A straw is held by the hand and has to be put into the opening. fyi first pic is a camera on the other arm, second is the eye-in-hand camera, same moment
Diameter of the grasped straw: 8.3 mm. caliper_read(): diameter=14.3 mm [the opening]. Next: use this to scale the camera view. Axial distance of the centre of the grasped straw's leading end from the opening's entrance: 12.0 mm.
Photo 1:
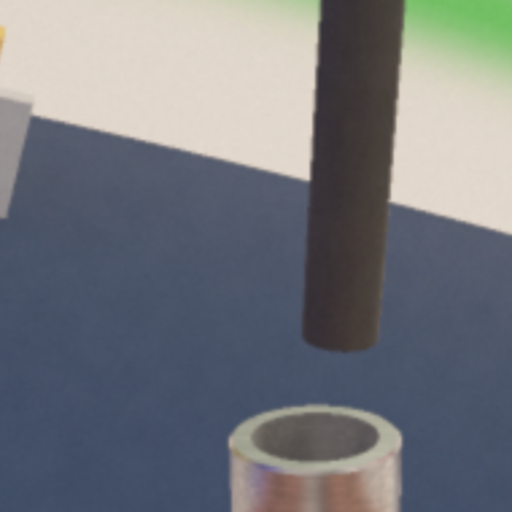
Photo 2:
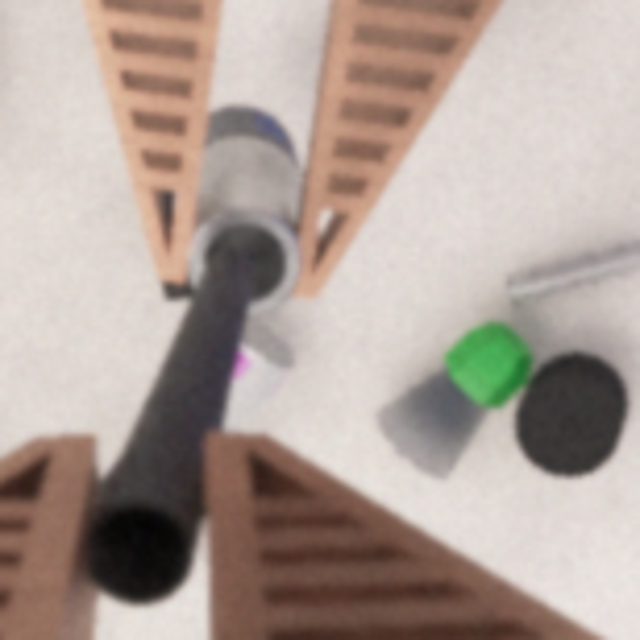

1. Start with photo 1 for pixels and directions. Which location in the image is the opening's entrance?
[315, 435]
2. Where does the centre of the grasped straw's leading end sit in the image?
[339, 336]
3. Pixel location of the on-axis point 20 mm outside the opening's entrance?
[313, 260]
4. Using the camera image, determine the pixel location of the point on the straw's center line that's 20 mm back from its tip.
[352, 153]
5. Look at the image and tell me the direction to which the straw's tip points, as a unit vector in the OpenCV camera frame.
[-0.07, 0.90, 0.44]
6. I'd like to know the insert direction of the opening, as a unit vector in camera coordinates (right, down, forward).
[0.00, 0.94, 0.34]
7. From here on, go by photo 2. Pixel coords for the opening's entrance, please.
[245, 263]
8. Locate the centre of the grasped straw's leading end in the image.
[230, 272]
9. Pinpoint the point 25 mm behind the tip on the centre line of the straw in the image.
[223, 294]
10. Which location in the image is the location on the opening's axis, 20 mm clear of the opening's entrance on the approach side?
[247, 293]
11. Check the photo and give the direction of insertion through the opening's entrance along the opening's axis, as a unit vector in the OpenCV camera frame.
[0.01, -0.20, 0.98]
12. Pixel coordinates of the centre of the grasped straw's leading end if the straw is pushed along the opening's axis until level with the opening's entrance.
[229, 255]
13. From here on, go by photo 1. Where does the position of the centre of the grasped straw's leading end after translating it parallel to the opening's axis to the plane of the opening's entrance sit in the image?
[340, 439]
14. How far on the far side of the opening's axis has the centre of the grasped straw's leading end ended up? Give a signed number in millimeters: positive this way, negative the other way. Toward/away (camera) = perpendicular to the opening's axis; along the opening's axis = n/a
-1
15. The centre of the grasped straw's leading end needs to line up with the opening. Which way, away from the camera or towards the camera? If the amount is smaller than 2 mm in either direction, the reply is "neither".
neither
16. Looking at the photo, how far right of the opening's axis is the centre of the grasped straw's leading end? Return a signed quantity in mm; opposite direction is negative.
3
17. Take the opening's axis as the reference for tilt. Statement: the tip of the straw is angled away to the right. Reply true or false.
false
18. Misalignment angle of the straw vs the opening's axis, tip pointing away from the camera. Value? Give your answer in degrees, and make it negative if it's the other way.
6.3
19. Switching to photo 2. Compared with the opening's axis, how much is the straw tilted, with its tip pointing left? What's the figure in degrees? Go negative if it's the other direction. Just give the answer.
-2.9
